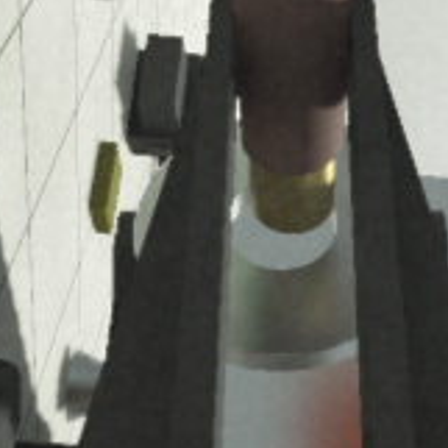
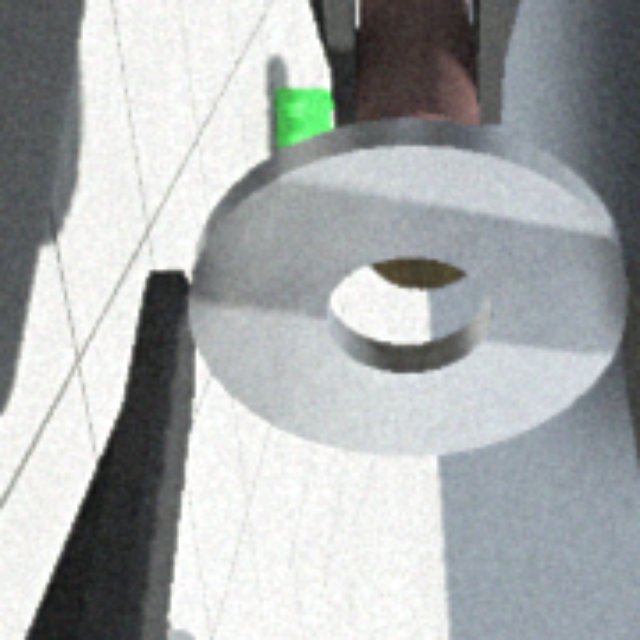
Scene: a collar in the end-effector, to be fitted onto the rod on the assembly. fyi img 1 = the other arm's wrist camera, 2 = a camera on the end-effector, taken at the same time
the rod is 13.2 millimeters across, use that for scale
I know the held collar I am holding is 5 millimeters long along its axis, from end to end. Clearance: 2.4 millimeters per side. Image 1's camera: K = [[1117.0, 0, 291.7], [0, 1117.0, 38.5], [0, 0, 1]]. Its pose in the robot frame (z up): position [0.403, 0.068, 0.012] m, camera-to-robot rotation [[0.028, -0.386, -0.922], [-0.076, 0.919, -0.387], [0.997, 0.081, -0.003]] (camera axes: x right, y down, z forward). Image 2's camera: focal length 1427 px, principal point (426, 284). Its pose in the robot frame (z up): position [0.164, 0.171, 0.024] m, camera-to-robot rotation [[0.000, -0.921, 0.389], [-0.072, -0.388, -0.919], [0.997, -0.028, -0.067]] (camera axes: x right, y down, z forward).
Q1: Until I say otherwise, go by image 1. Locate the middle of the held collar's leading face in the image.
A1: (281, 222)

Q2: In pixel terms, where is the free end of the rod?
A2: (292, 199)

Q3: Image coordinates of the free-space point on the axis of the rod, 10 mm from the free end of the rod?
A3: (292, 237)

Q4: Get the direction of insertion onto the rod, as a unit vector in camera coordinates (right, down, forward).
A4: [0.00, -0.71, -0.70]

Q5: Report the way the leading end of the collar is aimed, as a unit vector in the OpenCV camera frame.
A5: [0.00, -0.71, -0.70]

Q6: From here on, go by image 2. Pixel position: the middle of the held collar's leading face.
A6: (408, 287)

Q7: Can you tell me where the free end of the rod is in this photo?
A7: (422, 249)

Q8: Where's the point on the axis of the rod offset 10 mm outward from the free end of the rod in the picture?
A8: (424, 311)

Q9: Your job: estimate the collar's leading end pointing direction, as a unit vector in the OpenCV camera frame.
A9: [-0.03, -0.70, 0.72]

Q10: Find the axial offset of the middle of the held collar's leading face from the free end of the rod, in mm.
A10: 6.1 mm

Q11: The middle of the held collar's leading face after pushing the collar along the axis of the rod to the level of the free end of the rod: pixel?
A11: (407, 250)

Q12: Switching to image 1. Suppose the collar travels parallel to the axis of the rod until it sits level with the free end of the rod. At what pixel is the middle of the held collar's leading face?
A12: (281, 199)

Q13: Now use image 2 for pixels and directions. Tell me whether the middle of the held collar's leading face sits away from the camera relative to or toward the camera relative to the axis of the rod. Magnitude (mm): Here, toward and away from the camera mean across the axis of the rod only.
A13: Away, 0.1 mm

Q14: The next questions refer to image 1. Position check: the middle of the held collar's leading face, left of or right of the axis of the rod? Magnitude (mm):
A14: Left, 1.7 mm

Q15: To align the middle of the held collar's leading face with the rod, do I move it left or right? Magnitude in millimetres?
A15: Right, 1.7 mm
